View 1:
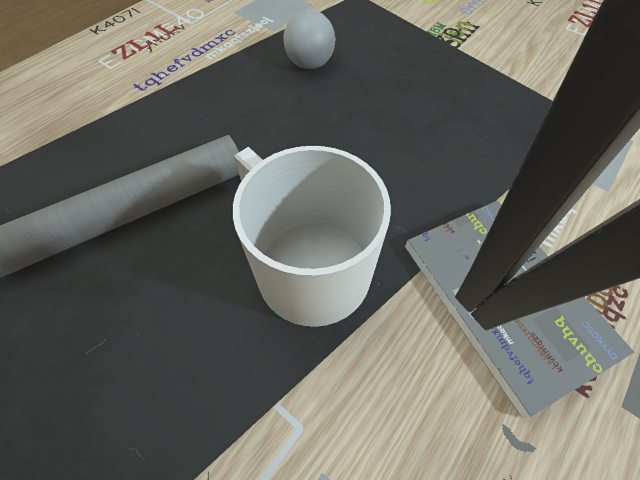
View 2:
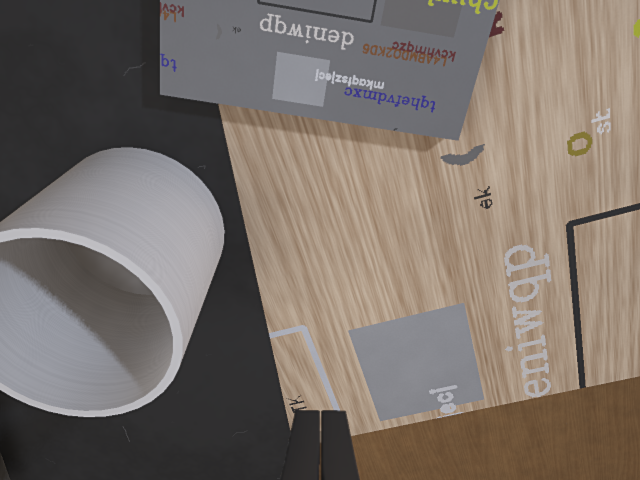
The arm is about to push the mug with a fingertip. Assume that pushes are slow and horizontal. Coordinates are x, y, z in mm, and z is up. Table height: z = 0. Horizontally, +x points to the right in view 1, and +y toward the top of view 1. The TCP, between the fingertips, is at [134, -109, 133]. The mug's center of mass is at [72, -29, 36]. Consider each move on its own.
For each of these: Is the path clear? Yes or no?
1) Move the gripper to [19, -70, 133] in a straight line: Yes
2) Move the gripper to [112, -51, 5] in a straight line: No
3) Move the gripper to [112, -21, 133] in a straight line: Yes
